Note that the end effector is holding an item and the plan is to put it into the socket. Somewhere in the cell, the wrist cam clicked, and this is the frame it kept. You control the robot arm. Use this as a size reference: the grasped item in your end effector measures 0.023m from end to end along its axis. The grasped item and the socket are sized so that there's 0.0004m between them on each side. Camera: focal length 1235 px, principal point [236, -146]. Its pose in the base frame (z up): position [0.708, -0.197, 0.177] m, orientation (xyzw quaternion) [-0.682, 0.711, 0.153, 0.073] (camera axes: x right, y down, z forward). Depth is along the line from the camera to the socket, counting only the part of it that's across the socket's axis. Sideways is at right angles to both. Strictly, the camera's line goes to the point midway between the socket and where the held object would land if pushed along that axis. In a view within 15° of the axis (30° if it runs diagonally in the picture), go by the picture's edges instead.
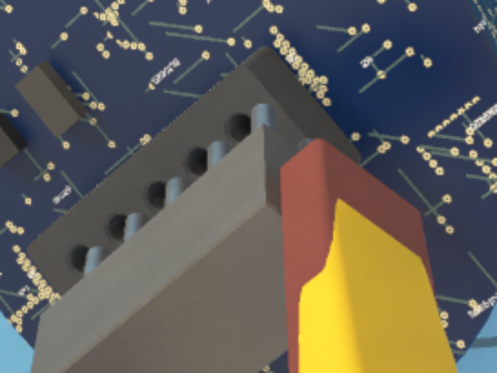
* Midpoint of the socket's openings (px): [177, 220]
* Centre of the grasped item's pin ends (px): [201, 203]
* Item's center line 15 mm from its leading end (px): [198, 291]
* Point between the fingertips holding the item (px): [207, 305]
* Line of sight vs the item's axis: 42°
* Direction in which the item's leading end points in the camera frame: [0.00, -0.45, 0.90]
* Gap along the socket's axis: 6 mm
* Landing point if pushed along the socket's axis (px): [216, 186]
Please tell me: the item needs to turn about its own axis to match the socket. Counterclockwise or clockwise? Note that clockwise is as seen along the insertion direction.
Clockwise
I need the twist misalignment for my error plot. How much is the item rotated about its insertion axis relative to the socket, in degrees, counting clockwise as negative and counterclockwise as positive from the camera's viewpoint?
2°
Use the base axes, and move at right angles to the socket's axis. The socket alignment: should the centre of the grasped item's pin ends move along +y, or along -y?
+y
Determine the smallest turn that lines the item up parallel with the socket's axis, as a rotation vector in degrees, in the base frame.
[-16, 21, 0]
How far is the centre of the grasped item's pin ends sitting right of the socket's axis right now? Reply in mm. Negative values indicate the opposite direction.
1
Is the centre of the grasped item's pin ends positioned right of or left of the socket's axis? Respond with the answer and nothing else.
Right
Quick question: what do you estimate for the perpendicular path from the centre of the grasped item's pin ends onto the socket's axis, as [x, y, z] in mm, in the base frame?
[-5.1, 5.8, 0.0]
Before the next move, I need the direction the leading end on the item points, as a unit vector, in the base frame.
[0.35, 0.27, -0.90]
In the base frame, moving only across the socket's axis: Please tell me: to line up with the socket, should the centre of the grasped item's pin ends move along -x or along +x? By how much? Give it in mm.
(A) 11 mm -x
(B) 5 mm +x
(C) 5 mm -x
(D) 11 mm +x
C
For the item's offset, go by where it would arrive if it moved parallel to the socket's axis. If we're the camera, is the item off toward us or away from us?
toward us
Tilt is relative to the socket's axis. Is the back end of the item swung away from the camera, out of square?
Yes
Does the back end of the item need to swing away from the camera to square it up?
No
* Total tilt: 26°
